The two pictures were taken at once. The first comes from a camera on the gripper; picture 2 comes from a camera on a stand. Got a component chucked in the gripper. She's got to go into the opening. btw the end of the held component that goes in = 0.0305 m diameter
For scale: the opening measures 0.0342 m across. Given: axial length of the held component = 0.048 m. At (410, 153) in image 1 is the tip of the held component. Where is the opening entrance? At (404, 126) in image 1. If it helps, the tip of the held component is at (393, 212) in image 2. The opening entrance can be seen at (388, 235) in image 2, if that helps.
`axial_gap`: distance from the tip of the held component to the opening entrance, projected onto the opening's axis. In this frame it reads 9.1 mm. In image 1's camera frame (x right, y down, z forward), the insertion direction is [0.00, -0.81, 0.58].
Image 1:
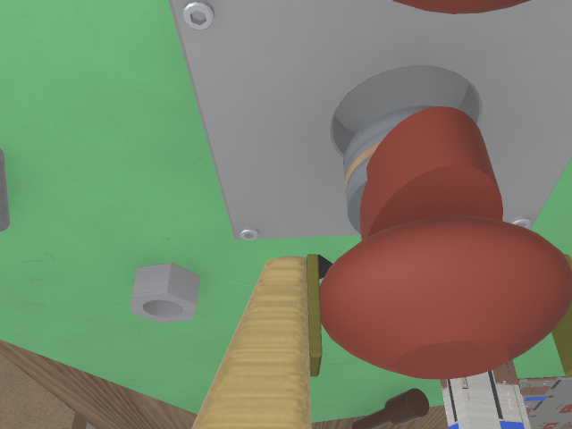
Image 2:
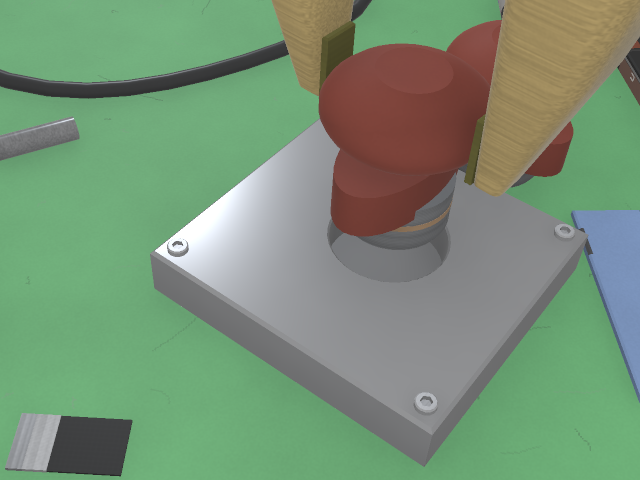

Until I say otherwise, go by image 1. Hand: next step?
It's lined up and straight, so slide it straight in.
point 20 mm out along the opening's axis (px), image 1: (417, 193)
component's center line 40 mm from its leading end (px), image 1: (441, 319)
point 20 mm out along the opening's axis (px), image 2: (396, 184)
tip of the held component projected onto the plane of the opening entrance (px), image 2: (389, 234)
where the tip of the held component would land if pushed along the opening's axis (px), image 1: (405, 125)

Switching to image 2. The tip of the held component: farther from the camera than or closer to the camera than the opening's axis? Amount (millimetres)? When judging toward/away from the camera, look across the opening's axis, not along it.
farther, 0.4 mm
